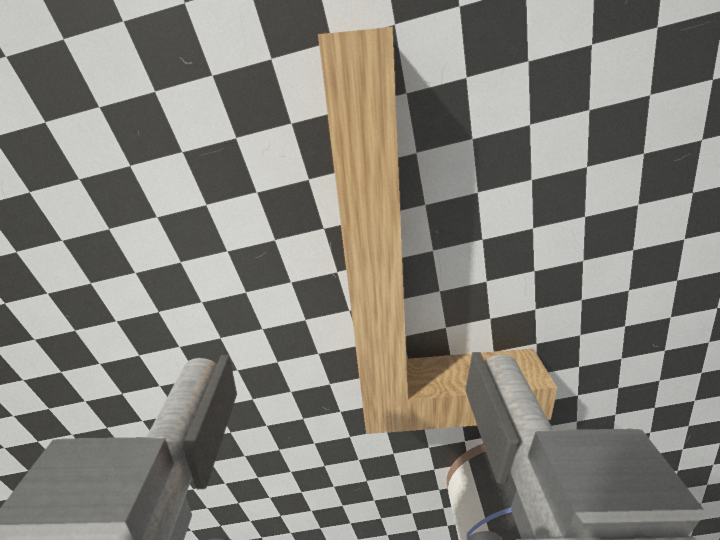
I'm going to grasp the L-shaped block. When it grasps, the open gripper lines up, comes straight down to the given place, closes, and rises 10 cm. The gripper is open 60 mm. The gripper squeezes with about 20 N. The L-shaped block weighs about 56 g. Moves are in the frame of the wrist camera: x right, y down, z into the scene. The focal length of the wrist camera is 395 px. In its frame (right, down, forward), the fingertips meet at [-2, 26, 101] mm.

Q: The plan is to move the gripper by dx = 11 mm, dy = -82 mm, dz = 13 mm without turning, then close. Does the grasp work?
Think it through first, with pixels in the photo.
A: Open fingertips: [287, 79] and [493, 79]
Their height above the table: 12 mm
Way in: clear.
The fingers overlap it by 12 mm from their tips.
Width at the pads: 18 mm
Once gripped, the pads press on it head-on.
Weight: about 56 g
Center of mass: [406, 307], 82 mm horizontally from the middle of where it's gripped
The pads can hold that.
Answer: Yes.
